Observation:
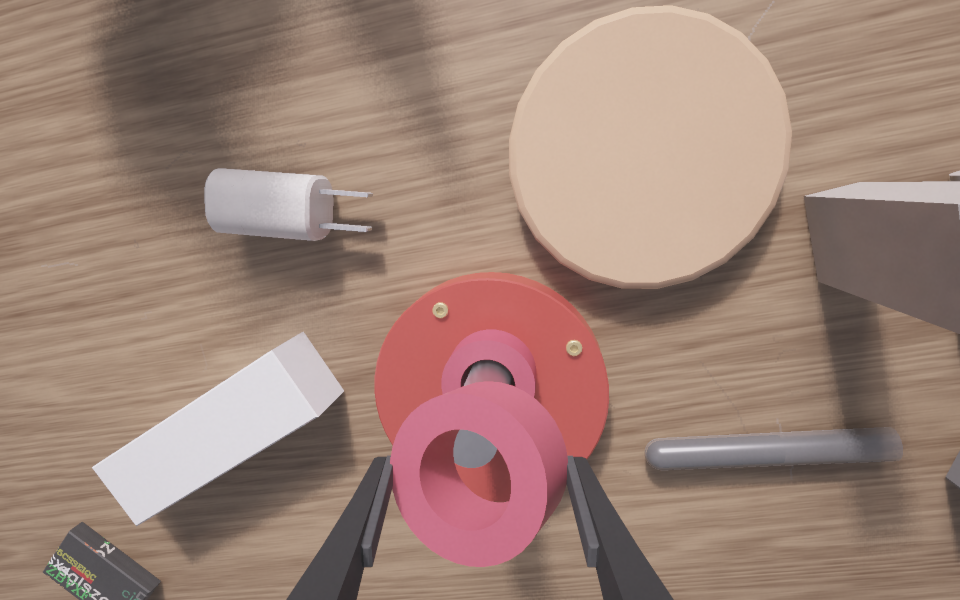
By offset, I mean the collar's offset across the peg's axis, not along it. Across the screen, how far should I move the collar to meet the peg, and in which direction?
7 mm to the left

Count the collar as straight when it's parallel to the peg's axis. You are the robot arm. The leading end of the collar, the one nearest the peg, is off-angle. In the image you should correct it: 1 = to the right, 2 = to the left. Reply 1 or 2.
2

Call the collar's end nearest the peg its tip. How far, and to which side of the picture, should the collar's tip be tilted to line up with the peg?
18° to the left

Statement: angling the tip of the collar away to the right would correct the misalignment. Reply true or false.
false

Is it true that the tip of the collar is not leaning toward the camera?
Yes

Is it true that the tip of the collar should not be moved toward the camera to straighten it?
No

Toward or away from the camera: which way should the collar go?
Away from the camera
